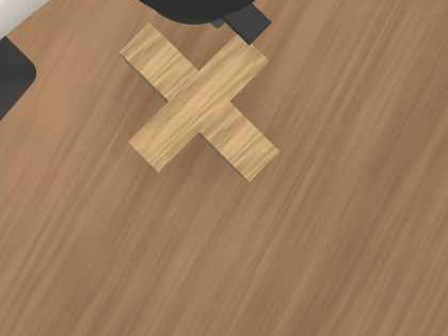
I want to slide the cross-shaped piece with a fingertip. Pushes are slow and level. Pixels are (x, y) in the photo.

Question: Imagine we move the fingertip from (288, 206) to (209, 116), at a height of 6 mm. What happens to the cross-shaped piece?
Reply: It slides along with almost no turn.
